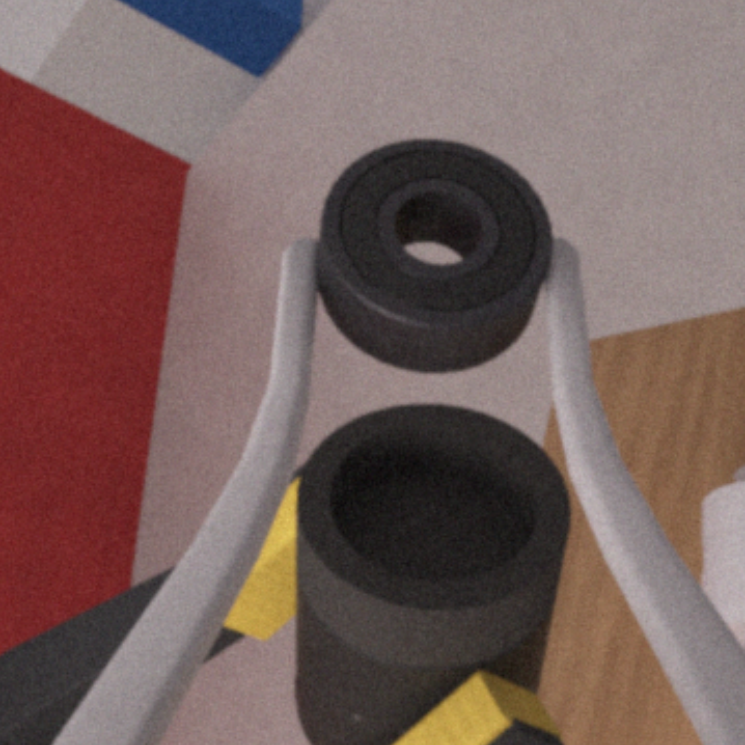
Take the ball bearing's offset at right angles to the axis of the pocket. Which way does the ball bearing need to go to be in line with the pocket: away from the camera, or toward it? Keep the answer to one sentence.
It needs to go toward the camera.

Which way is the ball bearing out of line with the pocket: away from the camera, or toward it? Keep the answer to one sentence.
It is out of line away from the camera.

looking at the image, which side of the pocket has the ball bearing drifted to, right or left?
left

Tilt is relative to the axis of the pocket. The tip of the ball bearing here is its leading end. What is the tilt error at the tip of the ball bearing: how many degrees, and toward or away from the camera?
17.7° away from the camera

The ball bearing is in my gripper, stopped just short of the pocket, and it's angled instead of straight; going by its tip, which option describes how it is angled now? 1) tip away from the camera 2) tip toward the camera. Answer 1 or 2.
1

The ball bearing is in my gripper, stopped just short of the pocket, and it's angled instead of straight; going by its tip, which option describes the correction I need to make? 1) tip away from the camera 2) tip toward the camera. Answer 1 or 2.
2

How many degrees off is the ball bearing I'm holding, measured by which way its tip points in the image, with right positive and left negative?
-4.2°
